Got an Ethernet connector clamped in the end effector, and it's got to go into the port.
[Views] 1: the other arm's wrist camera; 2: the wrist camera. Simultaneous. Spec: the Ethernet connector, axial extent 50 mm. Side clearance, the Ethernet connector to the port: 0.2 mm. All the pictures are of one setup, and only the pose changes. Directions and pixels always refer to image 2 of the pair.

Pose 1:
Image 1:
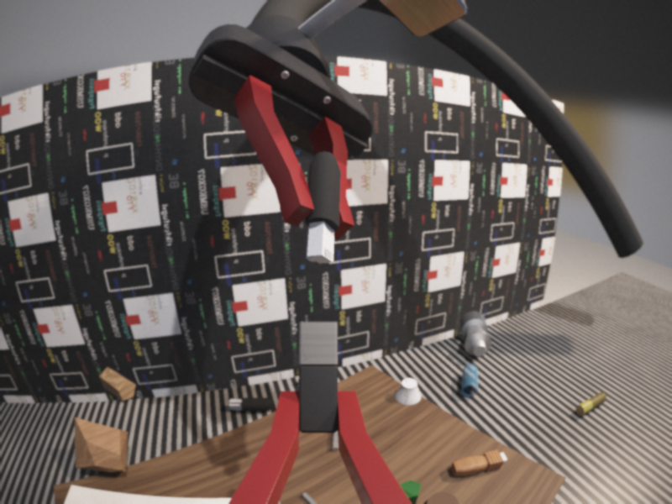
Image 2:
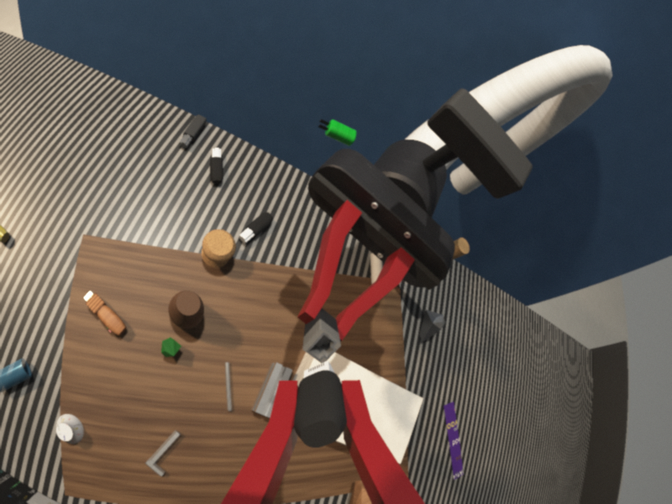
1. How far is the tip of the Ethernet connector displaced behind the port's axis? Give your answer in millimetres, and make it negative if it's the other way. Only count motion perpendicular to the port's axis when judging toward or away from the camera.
+0.3
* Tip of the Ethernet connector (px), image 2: [319, 371]

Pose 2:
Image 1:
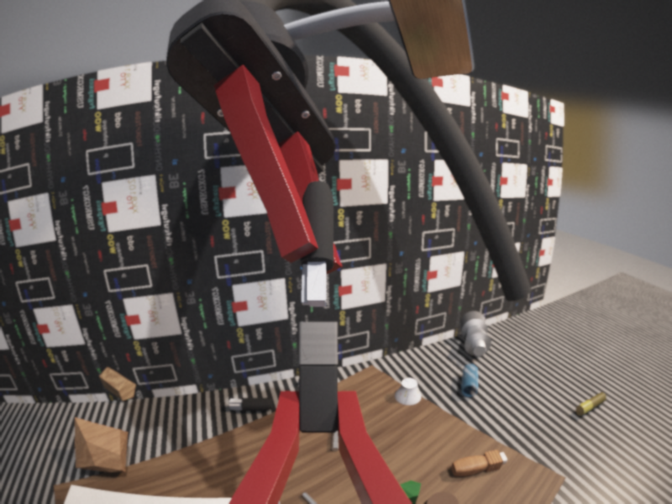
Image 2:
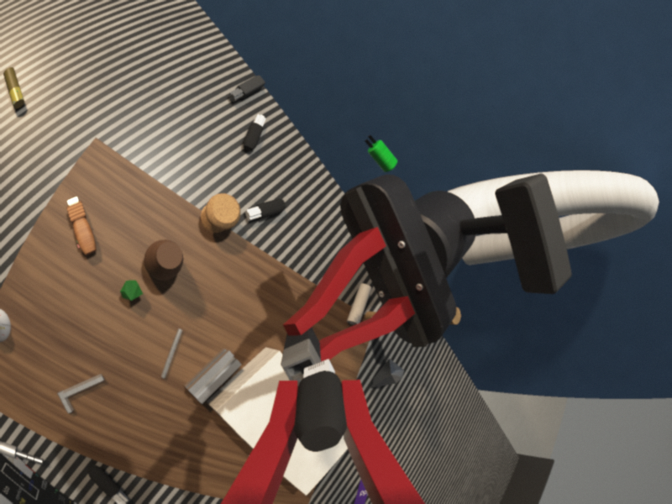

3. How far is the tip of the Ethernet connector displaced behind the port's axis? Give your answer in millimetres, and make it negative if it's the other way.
-3.6
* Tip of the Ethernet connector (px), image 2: [319, 369]
